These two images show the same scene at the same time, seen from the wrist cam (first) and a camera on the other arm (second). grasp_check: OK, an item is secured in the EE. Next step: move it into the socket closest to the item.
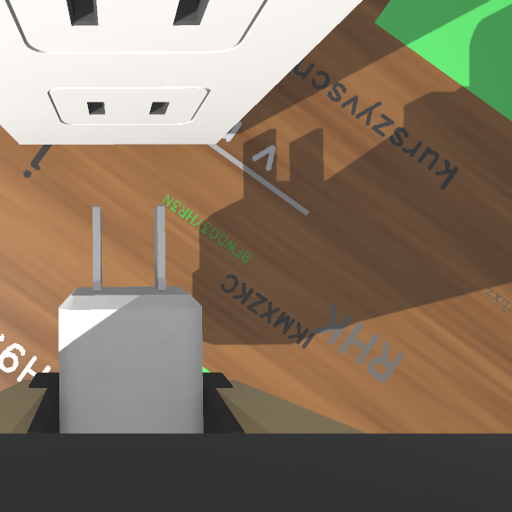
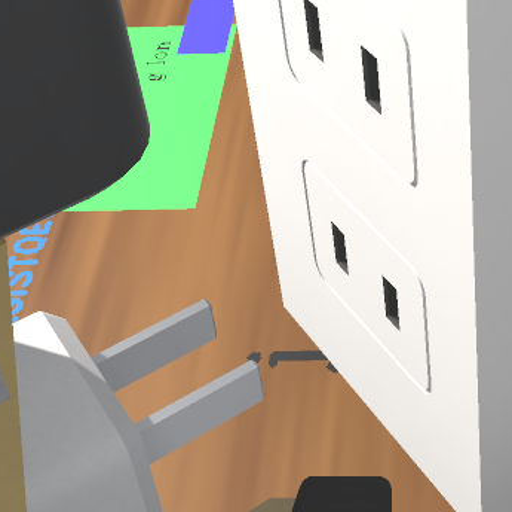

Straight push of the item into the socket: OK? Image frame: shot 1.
Yes. It's lined up and straight, so slide it straight in.
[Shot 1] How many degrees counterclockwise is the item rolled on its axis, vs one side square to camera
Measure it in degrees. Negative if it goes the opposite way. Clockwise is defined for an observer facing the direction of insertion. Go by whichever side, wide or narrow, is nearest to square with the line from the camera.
-2
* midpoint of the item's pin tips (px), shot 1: (128, 206)
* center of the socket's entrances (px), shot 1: (127, 108)
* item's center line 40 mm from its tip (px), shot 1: (129, 403)
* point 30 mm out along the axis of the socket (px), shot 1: (128, 256)
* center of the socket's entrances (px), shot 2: (364, 275)
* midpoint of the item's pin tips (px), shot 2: (235, 347)
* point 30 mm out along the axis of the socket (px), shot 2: (163, 383)
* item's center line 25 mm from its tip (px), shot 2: (52, 446)
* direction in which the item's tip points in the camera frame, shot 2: [0.81, -0.38, 0.45]
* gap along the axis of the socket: 20 mm
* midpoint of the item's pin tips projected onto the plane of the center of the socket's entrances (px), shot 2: (365, 277)
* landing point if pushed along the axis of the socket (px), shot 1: (127, 109)
